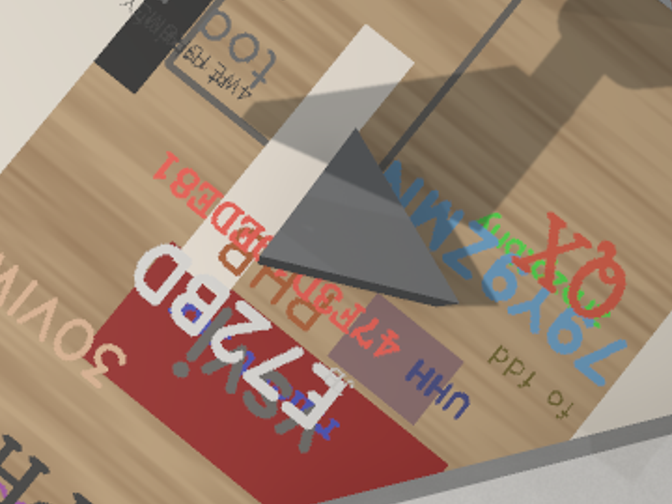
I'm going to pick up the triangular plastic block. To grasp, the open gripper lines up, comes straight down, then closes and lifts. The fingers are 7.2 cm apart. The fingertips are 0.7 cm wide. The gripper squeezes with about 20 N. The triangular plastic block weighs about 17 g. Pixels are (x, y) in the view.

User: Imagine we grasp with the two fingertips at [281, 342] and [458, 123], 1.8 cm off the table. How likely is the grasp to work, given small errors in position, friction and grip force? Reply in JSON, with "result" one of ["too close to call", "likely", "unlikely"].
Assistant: {"result": "too close to call"}
